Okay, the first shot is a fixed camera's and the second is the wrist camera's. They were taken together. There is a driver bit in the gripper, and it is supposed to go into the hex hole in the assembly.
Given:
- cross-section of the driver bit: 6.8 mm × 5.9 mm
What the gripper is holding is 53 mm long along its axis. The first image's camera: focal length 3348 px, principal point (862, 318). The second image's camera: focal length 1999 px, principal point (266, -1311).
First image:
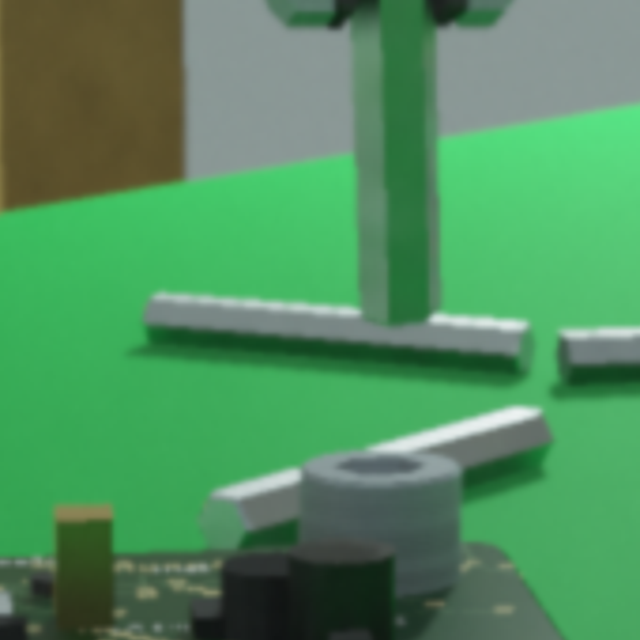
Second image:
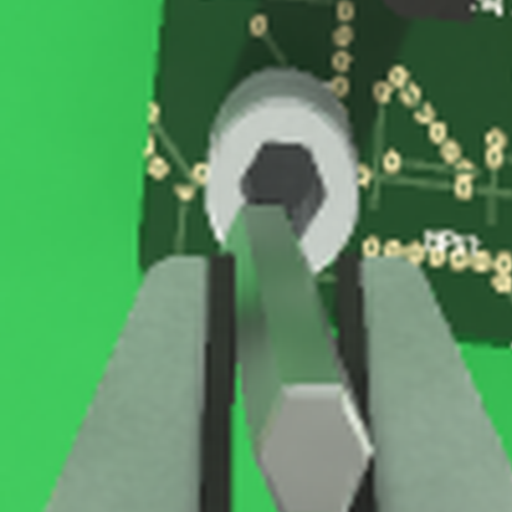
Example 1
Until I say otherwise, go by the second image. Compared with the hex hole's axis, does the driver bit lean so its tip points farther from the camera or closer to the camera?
farther

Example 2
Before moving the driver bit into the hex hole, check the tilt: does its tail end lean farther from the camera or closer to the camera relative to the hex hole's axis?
closer

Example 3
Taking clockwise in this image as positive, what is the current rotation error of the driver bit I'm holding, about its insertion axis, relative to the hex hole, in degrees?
-6°

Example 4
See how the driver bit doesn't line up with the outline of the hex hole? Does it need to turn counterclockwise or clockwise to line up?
clockwise

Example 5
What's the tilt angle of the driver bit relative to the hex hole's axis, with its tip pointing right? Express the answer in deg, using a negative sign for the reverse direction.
-3

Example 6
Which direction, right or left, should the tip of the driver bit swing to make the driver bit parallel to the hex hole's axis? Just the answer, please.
right

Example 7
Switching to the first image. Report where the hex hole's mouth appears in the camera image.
(380, 465)

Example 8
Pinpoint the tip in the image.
(400, 317)

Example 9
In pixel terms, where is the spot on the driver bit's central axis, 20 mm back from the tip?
(394, 74)

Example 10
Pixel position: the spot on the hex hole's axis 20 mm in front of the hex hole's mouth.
(380, 220)

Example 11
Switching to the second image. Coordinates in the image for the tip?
(261, 250)

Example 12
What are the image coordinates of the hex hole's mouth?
(282, 189)

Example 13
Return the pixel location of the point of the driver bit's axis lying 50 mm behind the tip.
(309, 441)

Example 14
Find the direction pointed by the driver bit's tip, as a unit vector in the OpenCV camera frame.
[-0.06, 0.47, 0.88]

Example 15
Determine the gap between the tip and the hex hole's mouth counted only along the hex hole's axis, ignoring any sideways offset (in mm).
12 mm

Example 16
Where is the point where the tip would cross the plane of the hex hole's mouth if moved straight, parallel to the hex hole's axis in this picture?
(261, 198)

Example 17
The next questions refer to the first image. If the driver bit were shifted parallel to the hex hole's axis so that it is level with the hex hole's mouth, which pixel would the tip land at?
(400, 463)

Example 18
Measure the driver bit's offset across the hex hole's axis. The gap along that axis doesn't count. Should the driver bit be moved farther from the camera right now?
No

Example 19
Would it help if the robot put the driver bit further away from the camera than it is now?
No
